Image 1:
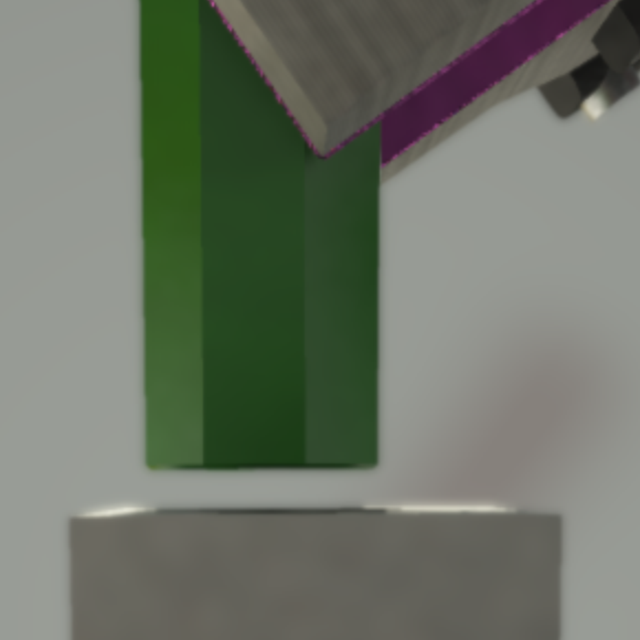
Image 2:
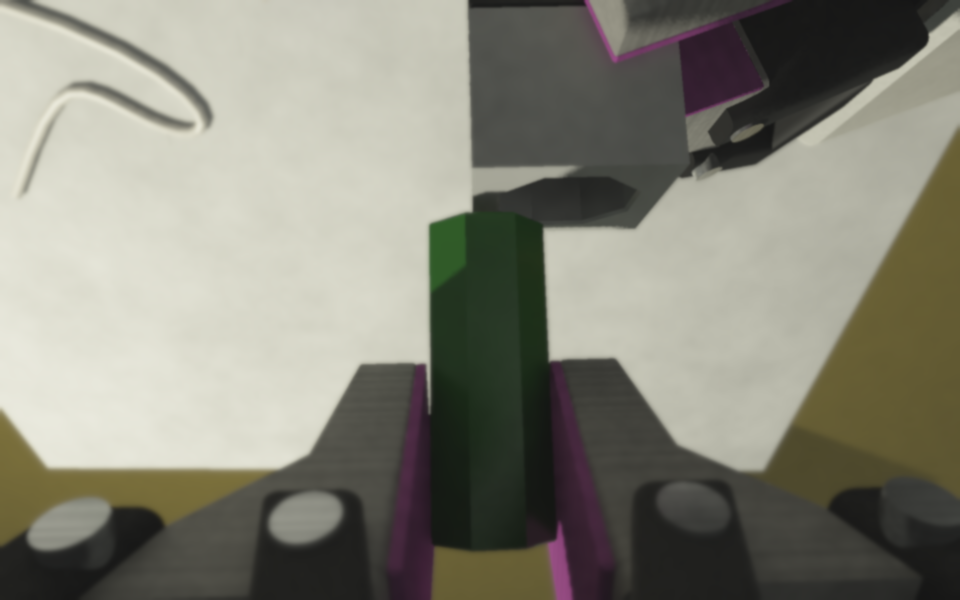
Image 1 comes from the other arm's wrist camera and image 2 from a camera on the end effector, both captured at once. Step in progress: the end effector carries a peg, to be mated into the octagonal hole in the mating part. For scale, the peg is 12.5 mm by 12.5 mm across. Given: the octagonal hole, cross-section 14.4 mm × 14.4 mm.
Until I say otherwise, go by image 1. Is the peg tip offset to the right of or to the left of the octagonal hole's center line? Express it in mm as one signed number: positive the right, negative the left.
-2.3
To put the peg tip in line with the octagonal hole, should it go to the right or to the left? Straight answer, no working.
Right
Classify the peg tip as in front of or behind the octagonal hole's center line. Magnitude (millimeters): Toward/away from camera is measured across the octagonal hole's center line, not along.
8.9 mm behind
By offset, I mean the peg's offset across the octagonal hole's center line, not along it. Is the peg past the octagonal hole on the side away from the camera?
Yes
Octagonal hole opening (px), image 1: (310, 510)
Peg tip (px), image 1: (265, 470)
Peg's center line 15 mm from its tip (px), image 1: (264, 192)
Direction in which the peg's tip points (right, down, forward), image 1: [0.00, 1.00, 0.10]
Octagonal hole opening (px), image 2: (565, 203)
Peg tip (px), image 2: (484, 229)
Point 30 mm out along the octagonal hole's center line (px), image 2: (580, 487)
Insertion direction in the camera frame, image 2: [-0.02, -0.98, 0.19]
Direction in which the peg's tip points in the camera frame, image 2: [-0.02, -0.98, 0.19]
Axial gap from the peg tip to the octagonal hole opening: 2.0 mm
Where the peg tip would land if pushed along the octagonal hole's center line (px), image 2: (483, 211)
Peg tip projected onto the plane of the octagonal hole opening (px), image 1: (265, 507)
